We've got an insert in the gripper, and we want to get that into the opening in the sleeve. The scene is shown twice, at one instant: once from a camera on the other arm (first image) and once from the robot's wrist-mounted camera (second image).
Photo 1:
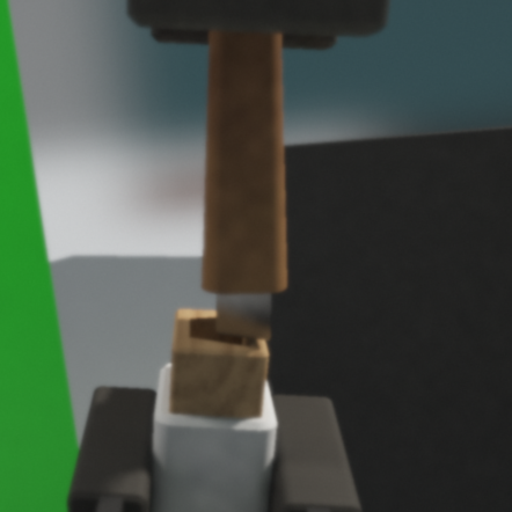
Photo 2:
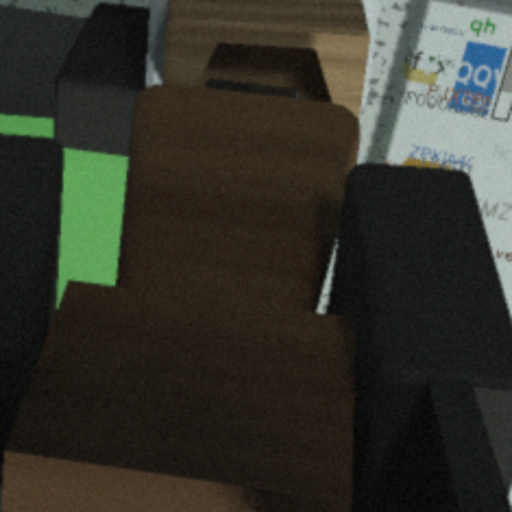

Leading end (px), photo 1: [241, 322]
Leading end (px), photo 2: [249, 112]
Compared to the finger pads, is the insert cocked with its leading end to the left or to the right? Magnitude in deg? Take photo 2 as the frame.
6 degrees right
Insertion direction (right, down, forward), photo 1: [-0.04, 0.93, 0.37]
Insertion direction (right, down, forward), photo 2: [0.07, -0.49, 0.87]
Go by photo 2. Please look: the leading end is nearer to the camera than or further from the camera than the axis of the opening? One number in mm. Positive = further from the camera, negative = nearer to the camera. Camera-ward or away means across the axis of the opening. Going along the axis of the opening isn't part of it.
2.3
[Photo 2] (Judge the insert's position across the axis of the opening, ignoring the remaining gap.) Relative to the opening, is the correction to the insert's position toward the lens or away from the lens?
Toward the lens
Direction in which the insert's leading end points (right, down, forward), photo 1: [0.04, 0.89, 0.46]
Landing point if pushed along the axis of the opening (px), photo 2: [248, 106]
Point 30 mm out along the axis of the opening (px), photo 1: [238, 34]
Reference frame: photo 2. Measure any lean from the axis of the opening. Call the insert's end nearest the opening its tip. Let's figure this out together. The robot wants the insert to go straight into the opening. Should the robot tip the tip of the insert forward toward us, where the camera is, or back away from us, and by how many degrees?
Forward toward us, 5 degrees.
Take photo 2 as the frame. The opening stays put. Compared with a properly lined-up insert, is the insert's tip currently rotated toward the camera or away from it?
The tip is rotated 5° away from the camera.
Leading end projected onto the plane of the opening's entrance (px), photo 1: [240, 332]
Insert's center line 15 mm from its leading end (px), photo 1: [242, 183]
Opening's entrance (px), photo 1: [218, 328]
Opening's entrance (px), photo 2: [263, 81]
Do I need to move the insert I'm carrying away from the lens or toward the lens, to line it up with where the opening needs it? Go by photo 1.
I need to move it away from the lens.
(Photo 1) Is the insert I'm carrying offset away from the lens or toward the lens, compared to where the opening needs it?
It's offset toward the lens.
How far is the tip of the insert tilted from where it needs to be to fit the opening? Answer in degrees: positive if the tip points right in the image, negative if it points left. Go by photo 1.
+4°
